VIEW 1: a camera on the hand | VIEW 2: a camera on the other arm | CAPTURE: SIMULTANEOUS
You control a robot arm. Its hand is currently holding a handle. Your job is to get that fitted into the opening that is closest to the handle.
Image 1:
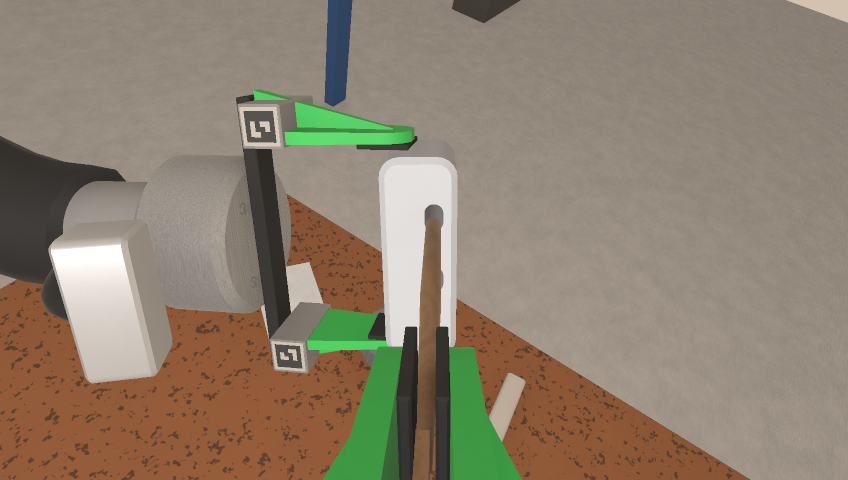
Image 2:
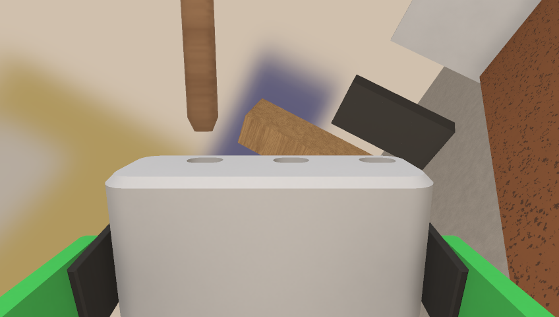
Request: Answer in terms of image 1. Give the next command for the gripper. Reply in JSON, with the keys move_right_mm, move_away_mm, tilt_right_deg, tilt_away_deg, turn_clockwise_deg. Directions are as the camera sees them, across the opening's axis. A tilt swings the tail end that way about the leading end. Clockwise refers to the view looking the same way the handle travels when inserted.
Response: {"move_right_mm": 0.0, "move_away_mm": 0.0, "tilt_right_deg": 0, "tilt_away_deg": 0, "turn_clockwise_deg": 0}
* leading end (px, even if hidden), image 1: (433, 225)
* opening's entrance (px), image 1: (433, 217)
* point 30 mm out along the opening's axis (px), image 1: (432, 247)
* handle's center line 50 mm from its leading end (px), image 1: (431, 286)
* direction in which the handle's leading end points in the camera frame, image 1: [0.03, -0.35, 0.94]
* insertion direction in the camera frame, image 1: [0.03, -0.35, 0.94]
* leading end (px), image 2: (203, 130)
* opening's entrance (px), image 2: (205, 160)
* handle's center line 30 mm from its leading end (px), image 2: (198, 20)
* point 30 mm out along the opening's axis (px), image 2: (199, 54)
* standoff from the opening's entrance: 8.7 mm
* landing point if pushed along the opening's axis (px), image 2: (205, 160)
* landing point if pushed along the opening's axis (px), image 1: (433, 217)
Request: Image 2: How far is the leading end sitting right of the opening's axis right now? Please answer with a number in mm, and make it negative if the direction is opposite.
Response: 0.0
